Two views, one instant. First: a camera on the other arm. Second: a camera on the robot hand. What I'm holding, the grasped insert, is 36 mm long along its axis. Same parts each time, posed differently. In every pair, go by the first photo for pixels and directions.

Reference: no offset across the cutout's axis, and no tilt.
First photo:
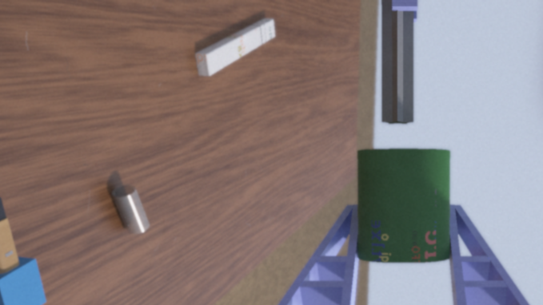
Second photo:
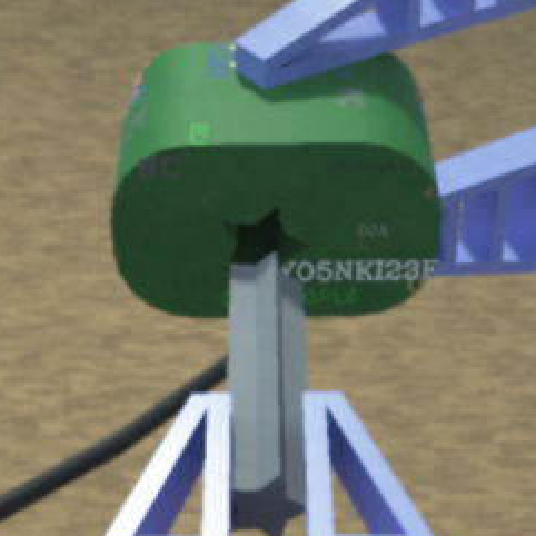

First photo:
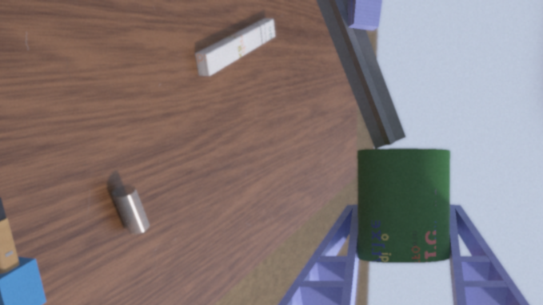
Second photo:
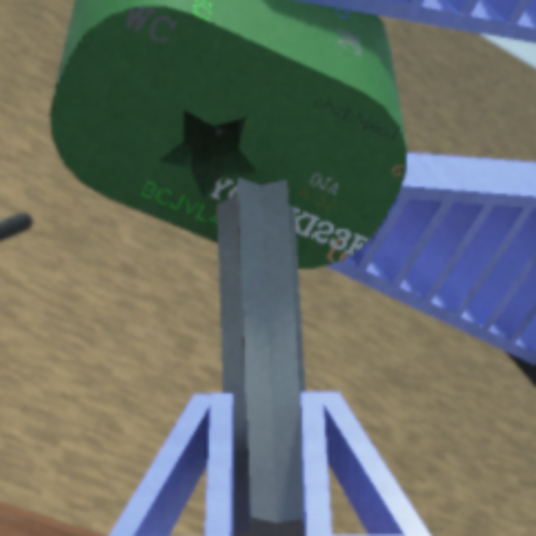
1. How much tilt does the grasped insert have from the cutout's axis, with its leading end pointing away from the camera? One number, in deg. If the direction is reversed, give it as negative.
+12.6
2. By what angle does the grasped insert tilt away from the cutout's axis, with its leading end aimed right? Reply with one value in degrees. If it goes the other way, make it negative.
+20.9

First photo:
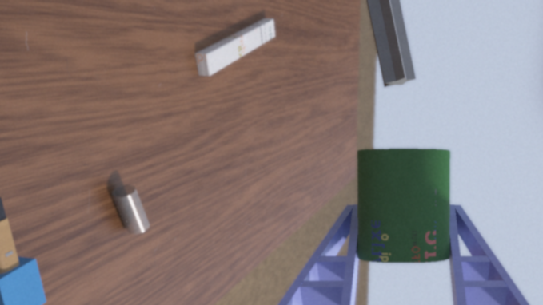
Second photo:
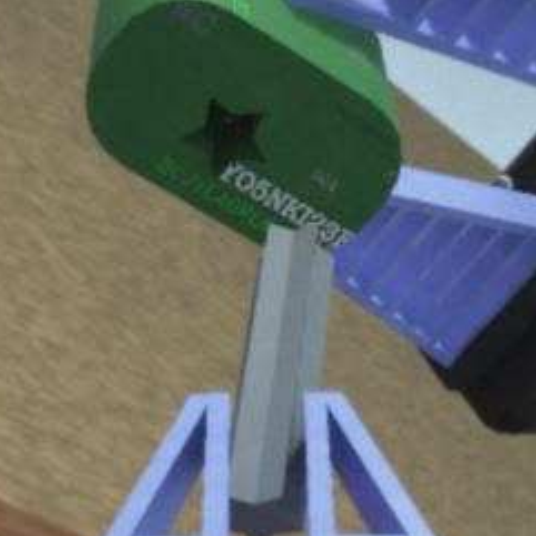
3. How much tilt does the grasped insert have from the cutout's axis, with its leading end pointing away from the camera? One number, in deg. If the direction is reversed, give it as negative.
-1.4
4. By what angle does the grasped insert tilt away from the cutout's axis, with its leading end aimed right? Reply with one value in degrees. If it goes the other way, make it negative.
+11.8

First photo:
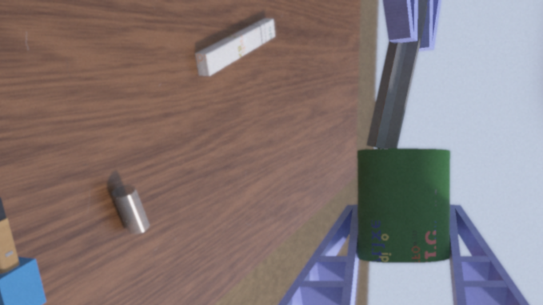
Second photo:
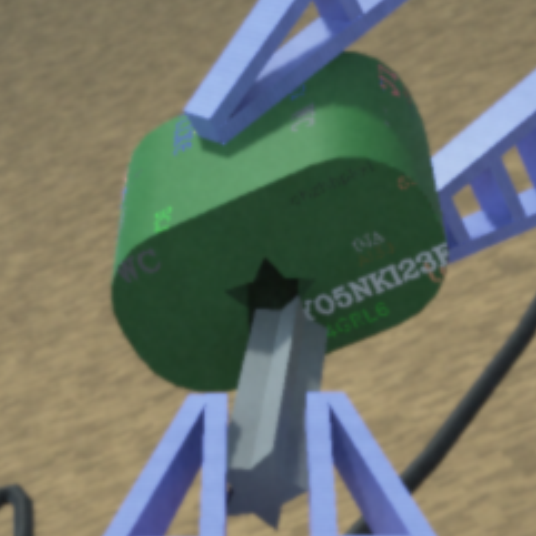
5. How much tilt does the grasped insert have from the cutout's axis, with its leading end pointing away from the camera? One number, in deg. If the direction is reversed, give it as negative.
+0.9
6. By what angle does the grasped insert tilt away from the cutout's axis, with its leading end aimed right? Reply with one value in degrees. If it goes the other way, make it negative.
-12.6

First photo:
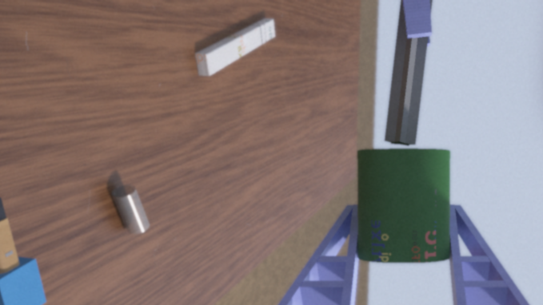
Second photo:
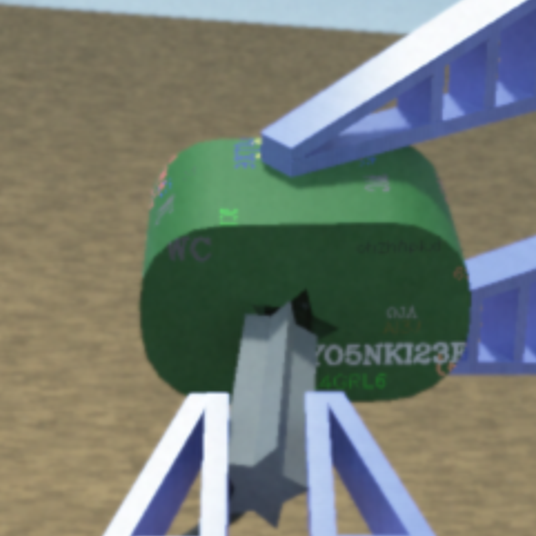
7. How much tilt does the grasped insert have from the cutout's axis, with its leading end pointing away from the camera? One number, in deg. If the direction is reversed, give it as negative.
-3.5
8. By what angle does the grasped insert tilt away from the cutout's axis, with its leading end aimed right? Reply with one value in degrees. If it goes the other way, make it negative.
-6.7

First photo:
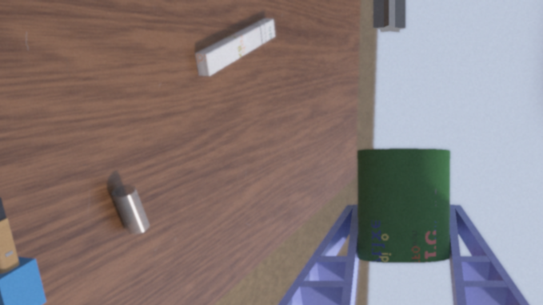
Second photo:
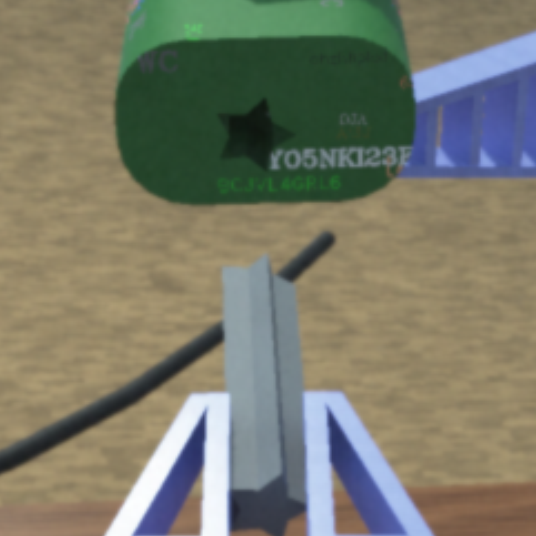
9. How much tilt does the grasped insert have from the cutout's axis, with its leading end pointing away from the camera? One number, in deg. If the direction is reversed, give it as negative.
+1.5
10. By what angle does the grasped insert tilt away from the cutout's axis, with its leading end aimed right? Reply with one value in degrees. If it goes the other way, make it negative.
-0.5
